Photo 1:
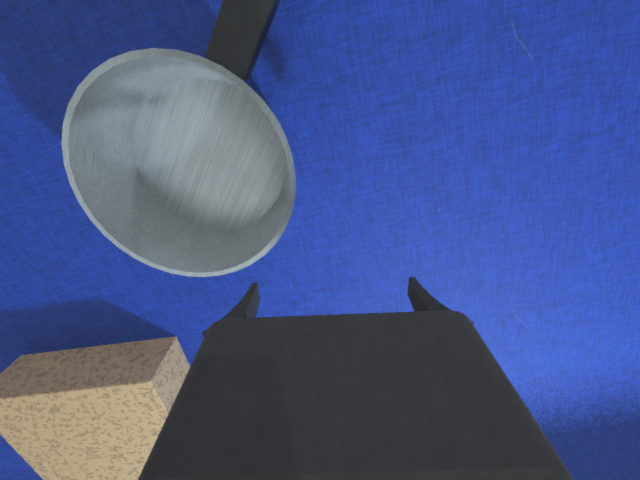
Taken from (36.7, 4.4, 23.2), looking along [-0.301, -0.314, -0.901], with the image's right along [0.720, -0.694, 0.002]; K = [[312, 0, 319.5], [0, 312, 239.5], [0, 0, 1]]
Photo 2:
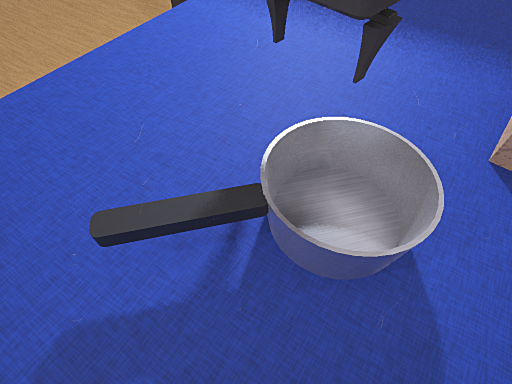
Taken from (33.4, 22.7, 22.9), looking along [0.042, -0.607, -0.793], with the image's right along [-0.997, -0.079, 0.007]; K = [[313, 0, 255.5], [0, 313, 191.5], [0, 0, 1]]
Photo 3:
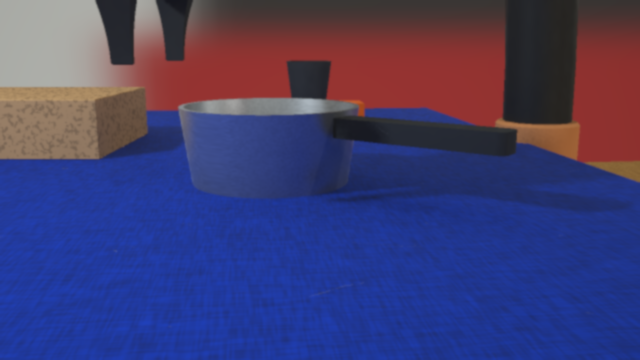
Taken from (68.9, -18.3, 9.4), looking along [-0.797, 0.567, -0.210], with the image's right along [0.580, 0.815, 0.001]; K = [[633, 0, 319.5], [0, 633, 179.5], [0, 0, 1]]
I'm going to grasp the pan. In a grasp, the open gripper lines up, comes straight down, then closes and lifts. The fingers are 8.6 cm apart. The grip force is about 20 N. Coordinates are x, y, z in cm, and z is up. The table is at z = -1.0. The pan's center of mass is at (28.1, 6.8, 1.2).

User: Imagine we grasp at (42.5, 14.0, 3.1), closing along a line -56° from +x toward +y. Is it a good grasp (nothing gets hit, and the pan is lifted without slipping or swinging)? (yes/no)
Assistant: no
